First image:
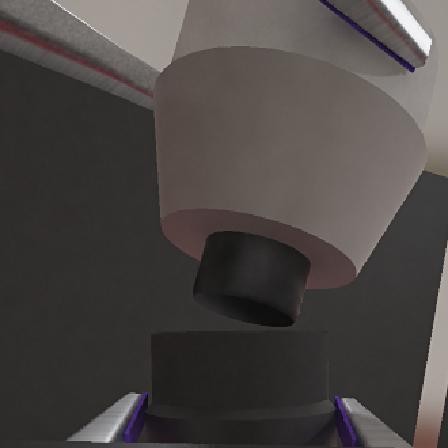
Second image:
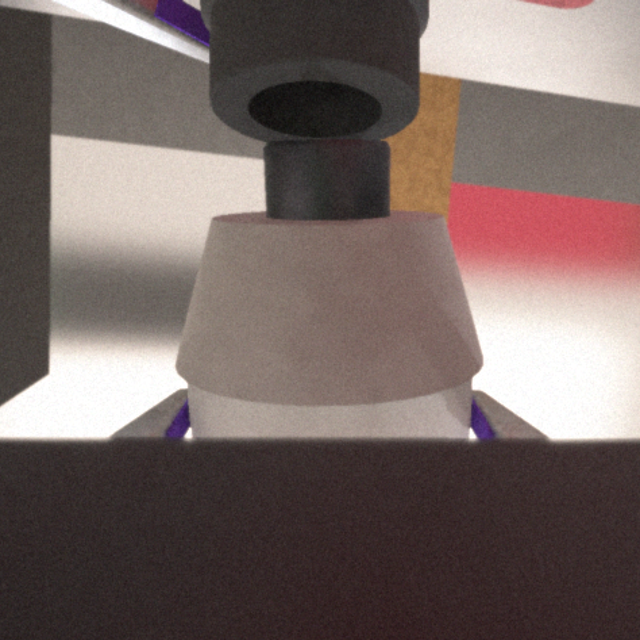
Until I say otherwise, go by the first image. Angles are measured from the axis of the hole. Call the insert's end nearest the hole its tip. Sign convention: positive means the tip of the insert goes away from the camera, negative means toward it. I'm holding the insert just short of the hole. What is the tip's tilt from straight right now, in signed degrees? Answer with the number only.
-11
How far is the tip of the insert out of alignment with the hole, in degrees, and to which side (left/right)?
15 degrees, left
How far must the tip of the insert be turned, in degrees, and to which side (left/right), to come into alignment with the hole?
15 degrees, right
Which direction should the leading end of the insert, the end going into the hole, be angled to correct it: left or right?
right
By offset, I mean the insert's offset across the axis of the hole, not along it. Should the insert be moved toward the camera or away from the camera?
toward the camera
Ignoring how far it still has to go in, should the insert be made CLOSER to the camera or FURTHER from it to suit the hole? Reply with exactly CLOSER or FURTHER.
CLOSER
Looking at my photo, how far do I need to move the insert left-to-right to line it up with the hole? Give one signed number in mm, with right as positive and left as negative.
-0.8 mm
